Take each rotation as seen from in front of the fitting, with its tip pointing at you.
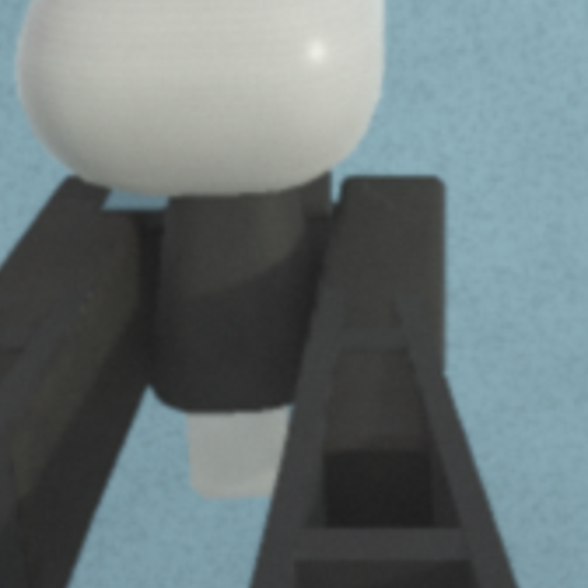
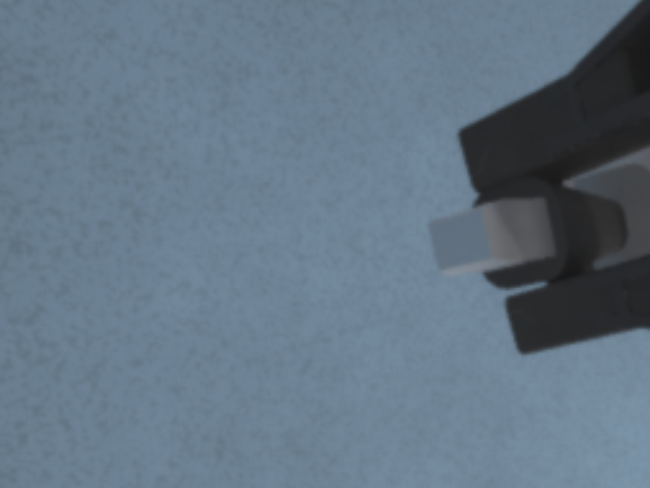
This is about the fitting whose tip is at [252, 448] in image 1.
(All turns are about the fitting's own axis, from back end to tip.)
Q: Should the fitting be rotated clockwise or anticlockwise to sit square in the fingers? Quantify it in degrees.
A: 4° anticlockwise
